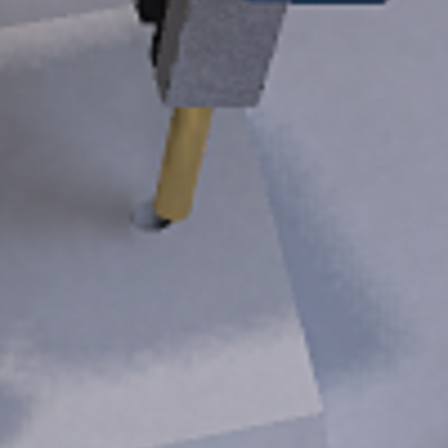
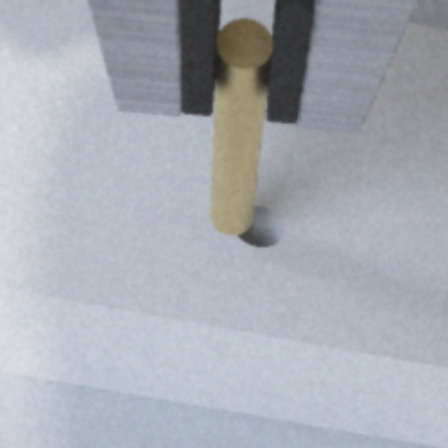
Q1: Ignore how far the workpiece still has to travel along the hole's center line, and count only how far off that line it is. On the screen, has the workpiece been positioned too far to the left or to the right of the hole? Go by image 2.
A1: It has been positioned too far to the left.
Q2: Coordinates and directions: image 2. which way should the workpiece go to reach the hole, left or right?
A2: right
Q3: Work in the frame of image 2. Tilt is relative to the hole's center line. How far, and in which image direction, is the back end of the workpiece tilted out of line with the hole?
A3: 3° to the left
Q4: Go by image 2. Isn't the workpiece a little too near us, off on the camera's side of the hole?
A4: Yes
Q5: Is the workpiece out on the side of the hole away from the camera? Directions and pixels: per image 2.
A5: No
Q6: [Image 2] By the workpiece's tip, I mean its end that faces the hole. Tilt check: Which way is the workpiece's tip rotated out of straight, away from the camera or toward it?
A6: The tip is rotated 17° away from the camera.
